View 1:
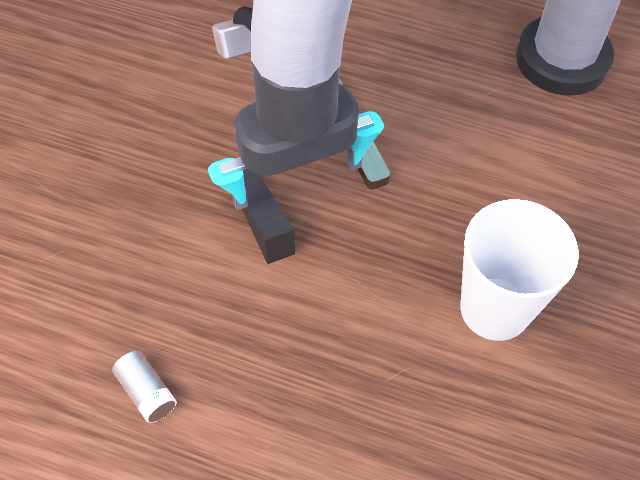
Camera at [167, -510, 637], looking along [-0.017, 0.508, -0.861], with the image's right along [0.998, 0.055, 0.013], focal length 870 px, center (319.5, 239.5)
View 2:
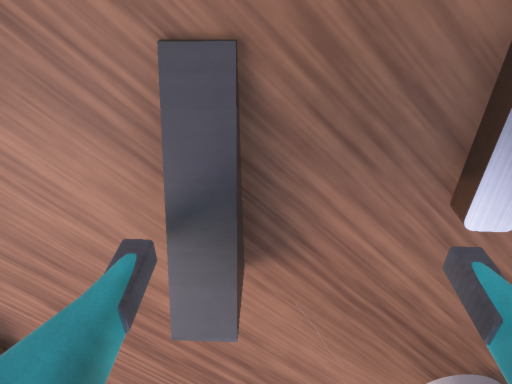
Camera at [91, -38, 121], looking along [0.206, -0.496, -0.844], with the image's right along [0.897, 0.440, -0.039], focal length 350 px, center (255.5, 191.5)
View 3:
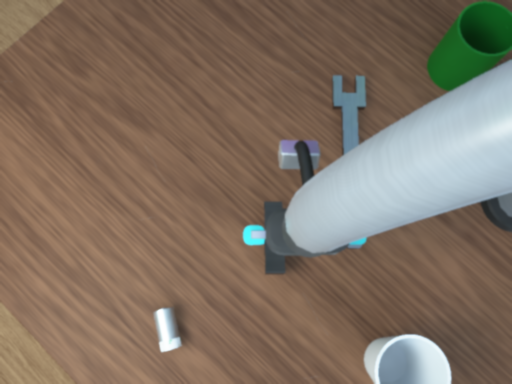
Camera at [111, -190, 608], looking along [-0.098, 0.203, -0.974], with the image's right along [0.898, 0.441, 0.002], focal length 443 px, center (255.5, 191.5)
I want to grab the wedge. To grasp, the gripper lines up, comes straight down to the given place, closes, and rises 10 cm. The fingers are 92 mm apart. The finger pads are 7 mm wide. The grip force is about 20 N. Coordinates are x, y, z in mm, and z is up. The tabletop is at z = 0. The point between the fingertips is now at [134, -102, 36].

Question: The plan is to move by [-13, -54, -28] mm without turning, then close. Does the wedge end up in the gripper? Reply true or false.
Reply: true

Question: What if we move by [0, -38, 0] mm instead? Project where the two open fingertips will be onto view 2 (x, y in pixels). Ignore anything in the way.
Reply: [126, 317] and [372, 325]

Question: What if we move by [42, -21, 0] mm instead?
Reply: [245, 326] and [494, 334]

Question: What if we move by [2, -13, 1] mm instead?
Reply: [148, 280] and [424, 287]

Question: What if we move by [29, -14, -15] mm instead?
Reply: [225, 275] and [462, 282]

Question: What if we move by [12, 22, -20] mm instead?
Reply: [224, 182] and [495, 186]

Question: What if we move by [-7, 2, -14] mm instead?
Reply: [148, 212] and [416, 217]
